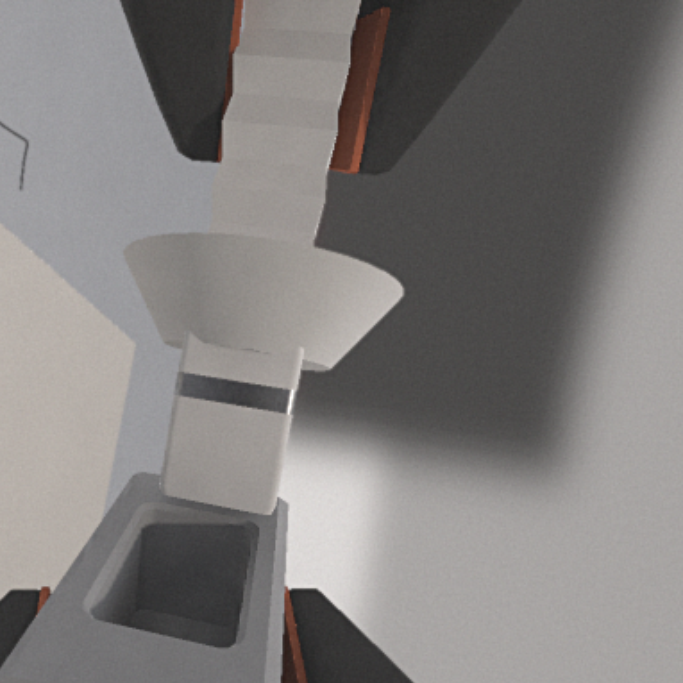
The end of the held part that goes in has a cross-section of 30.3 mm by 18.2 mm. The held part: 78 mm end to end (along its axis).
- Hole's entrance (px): (182, 561)
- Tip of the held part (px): (222, 490)
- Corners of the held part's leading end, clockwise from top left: (159, 494), (187, 471), (270, 487), (271, 516)
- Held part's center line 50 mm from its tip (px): (272, 205)
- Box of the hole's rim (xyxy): [84, 502, 255, 646]
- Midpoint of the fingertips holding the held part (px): (279, 166)
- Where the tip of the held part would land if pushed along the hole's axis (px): (218, 519)

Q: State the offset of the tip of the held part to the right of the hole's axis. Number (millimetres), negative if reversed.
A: 5

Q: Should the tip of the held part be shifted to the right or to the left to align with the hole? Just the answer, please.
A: Left

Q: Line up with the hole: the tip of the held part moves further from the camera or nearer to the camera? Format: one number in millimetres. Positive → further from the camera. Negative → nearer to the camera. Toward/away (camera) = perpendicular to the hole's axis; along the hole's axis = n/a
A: -15

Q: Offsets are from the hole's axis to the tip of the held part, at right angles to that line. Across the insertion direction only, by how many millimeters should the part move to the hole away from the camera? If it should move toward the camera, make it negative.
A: -15 mm

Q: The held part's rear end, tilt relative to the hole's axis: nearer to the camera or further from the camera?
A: Further

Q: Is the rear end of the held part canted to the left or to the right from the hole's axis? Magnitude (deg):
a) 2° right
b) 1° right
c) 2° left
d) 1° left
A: a

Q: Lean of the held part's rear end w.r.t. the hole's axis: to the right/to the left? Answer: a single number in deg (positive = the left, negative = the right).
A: -2

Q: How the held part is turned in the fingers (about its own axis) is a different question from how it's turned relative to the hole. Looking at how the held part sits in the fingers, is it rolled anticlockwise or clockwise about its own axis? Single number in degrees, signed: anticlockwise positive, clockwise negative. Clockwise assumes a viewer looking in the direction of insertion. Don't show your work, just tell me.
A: -15

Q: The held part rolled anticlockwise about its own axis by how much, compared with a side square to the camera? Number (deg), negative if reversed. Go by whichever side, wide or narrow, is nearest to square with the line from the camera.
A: -3
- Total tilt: 16°
